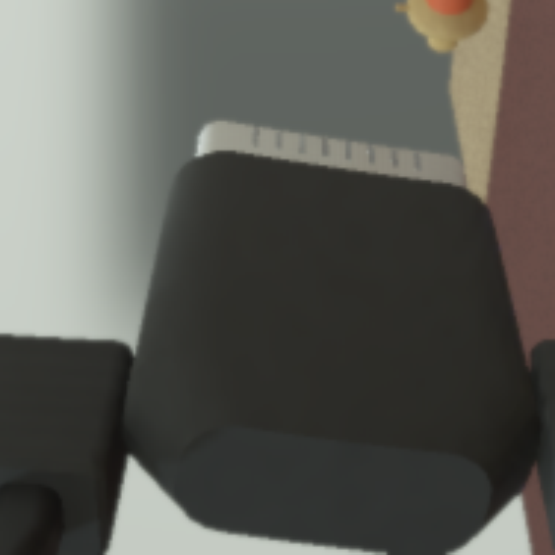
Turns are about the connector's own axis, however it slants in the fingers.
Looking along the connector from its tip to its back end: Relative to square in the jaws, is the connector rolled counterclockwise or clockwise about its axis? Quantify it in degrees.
10° counterclockwise
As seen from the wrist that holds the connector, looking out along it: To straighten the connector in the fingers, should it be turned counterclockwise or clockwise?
Counterclockwise
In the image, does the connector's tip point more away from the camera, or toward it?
Away
